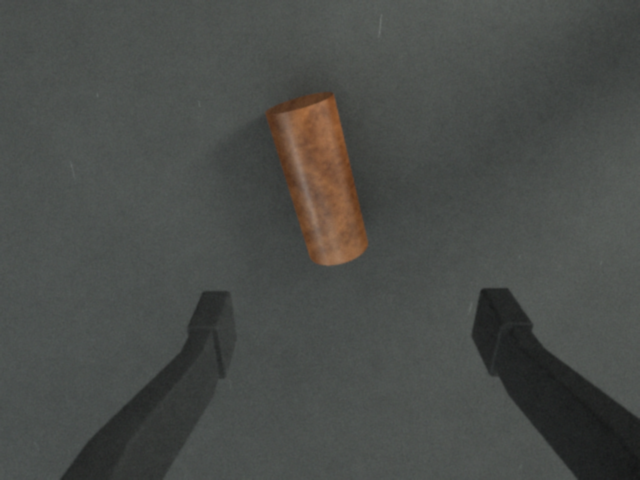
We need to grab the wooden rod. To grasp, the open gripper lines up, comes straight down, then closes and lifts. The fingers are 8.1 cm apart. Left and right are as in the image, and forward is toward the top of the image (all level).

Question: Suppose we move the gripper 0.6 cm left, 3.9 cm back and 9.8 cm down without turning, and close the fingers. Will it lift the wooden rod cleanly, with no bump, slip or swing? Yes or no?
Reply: No
